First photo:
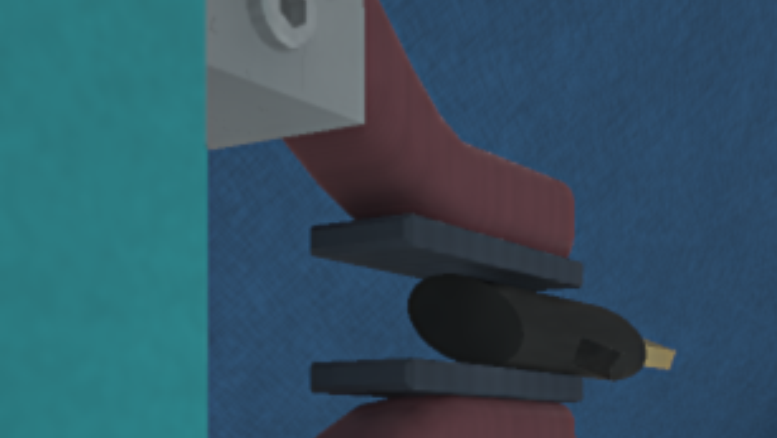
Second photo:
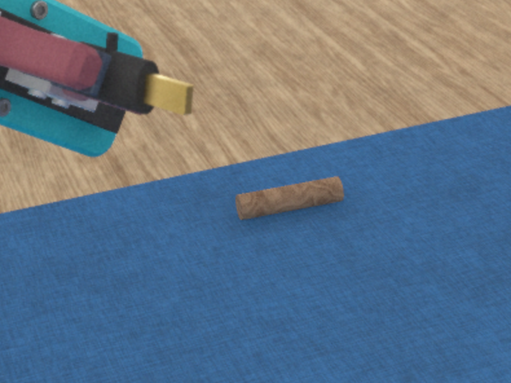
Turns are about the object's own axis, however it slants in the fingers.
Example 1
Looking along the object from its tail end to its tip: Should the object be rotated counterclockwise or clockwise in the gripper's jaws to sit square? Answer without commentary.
Counterclockwise
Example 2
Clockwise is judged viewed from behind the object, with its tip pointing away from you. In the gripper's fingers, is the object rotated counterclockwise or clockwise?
Clockwise
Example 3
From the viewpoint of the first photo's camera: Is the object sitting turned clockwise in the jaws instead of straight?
Yes
